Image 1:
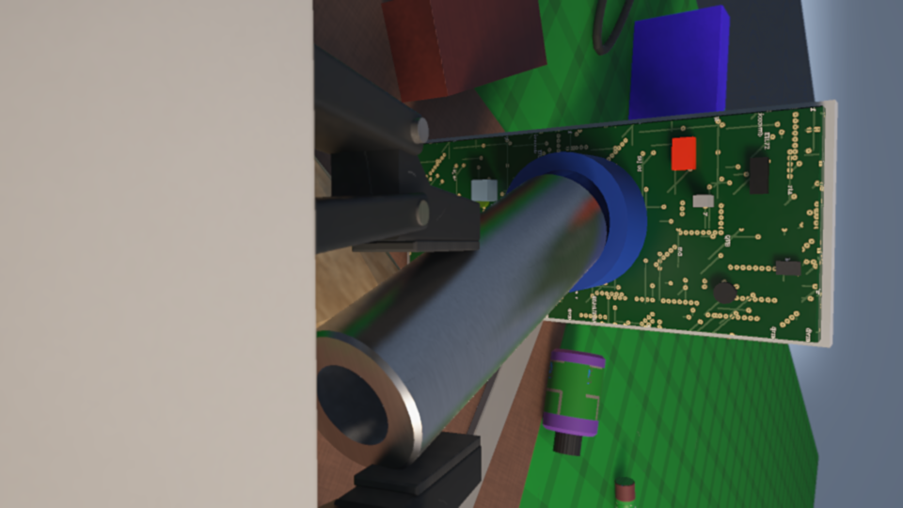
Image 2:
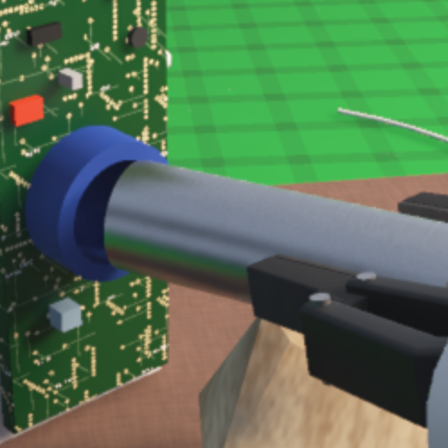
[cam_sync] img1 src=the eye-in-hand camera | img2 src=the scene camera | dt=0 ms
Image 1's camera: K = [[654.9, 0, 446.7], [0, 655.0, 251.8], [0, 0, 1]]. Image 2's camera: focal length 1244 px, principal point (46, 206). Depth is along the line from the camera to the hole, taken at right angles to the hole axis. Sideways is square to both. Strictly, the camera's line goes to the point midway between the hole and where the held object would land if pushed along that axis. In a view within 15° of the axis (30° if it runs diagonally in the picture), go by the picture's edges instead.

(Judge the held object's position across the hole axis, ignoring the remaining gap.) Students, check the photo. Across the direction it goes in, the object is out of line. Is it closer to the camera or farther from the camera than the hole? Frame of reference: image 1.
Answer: Closer
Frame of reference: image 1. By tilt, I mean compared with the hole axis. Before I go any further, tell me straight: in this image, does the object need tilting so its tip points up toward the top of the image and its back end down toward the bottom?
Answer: No
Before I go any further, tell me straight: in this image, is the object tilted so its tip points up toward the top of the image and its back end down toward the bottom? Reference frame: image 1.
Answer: Yes
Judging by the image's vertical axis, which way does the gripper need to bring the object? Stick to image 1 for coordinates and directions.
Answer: Up
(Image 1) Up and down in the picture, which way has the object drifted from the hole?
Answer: Down
